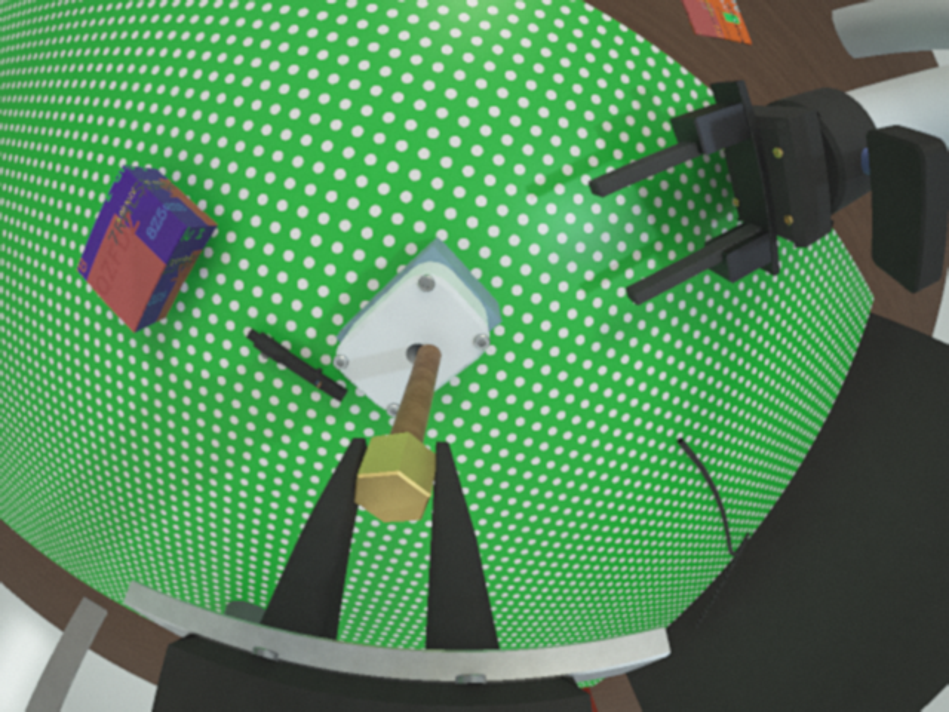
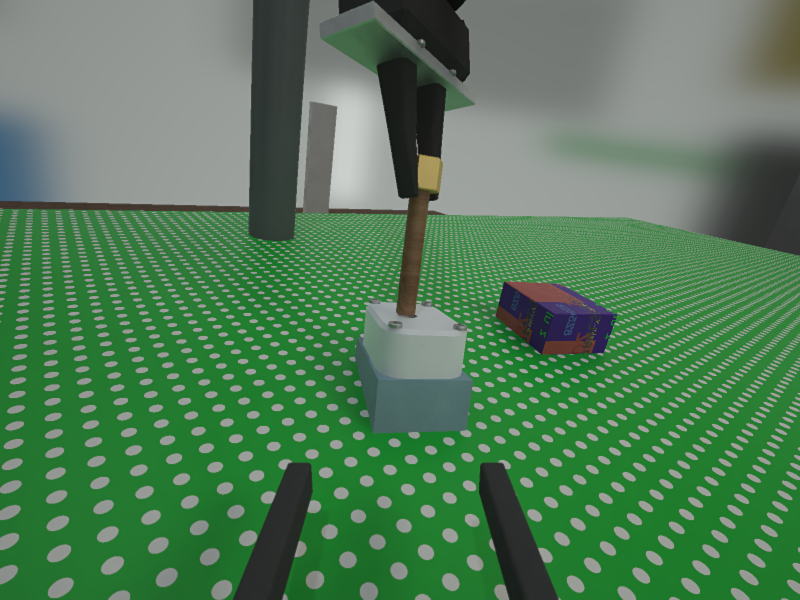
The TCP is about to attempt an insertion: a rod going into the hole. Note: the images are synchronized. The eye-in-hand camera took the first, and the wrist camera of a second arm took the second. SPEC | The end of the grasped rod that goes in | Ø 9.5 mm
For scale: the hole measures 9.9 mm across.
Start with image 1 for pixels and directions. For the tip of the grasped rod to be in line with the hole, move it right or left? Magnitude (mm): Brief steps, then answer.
Tip at (429, 354), hole at (418, 354)
Gap along the axis ≈ 1.7 mm
Pushed straight in, it lands at (430, 352)
Its miss has a component of 11.1 px right
Scale that way ≈ 2.56 px/mm
Offset = 11.1 / 2.56 = 4.3 mm
Answer: 4.3 mm left

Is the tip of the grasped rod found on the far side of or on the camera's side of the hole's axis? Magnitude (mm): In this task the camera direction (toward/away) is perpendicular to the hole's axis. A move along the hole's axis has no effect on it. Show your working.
Image 1: tip at (429, 354), hole at (418, 354)
Image 2: tip at (405, 313), hole at (407, 315)
Let g be the gap along the axis, d the offset away from image 1's camera, and s the offset to the right in image 1
s ≈ 4.4 mm
In image 1 it looks -1.2 mm out along the axis: 0.46 g + 0.89 d - 0.03 s = -1.2
In image 2 it looks 0.6 mm out along the axis: 0.98 g + 0.14 d - 0.17 s = 0.6
Solving: g = 1.7 mm, d = -2.1 mm
Answer: 2.1 mm to the camera's side

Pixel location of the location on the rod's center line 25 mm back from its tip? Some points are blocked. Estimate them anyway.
(420, 389)

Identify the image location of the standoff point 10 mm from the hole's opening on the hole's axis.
(415, 366)

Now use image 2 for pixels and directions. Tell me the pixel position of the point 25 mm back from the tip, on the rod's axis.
(411, 262)

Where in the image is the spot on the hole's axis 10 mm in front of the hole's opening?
(409, 295)

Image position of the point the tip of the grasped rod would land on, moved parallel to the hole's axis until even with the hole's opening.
(404, 317)
